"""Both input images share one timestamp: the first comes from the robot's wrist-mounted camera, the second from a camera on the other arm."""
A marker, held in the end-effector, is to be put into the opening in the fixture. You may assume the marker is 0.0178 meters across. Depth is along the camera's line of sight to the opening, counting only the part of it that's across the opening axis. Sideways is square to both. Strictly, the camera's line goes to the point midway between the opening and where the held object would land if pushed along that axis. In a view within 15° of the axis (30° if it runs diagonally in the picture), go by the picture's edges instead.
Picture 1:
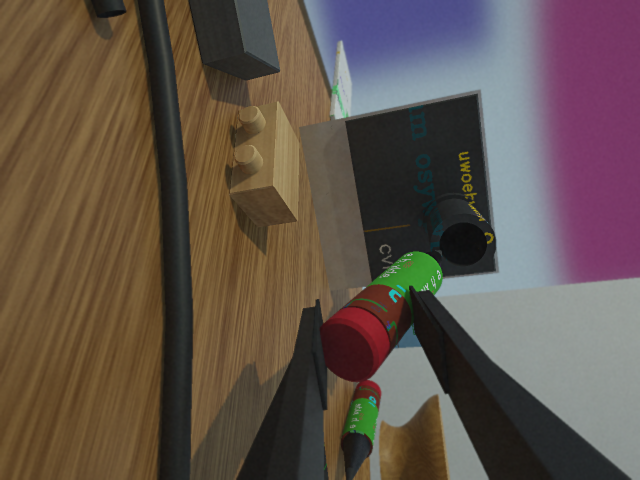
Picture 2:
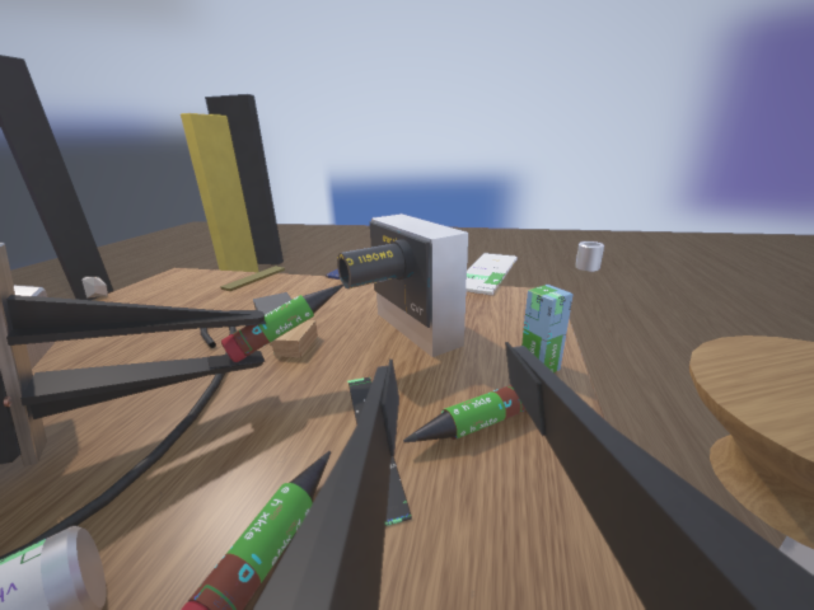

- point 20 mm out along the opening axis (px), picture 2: (317, 276)
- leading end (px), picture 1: (439, 252)
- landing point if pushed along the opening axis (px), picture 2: (345, 284)
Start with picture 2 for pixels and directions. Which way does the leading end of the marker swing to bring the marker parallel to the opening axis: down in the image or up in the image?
down
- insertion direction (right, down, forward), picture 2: [0.86, -0.23, 0.46]
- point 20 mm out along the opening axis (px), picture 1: (469, 257)
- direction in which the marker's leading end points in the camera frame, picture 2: [0.80, -0.52, 0.30]
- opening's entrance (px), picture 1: (462, 244)
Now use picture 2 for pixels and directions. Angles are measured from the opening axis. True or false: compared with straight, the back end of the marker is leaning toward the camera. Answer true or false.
false
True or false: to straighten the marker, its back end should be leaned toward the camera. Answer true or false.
true
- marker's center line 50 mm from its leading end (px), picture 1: (397, 296)
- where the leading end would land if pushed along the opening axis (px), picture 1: (439, 250)
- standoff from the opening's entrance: 0.0025 m
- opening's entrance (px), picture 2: (343, 271)
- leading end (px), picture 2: (342, 285)
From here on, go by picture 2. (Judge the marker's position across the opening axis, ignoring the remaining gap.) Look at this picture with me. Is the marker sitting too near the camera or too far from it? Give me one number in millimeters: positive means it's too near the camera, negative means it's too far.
-2.2 mm
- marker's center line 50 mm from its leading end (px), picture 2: (280, 321)
